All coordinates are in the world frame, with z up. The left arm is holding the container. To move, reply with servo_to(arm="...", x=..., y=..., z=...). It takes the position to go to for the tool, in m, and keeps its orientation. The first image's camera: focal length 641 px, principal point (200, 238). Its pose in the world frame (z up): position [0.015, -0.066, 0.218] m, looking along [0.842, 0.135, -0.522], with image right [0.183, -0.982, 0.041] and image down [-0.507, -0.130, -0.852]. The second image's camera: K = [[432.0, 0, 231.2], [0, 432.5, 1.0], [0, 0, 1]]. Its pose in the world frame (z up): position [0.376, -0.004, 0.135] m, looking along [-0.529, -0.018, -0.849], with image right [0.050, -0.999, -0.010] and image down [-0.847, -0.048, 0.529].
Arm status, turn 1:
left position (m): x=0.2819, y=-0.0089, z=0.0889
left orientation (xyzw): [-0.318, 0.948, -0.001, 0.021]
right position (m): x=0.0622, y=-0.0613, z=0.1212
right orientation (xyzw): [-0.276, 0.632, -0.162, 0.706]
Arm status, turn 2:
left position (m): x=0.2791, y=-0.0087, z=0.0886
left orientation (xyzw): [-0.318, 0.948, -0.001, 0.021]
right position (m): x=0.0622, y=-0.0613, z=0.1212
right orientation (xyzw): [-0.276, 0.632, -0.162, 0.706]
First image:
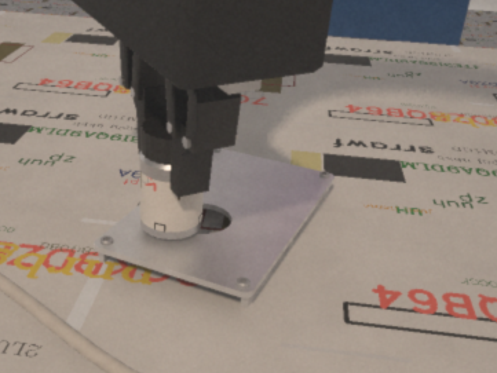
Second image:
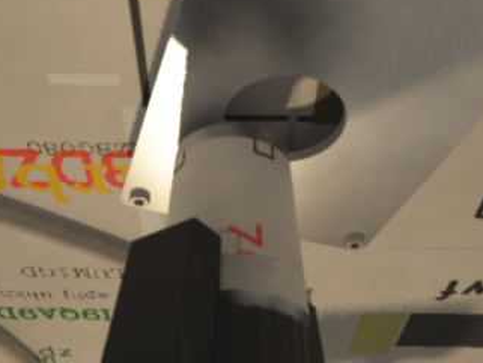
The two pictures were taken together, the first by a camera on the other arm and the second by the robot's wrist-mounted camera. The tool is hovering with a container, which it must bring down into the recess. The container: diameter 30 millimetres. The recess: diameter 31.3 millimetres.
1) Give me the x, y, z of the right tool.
x=0.0622, y=-0.0613, z=0.1212
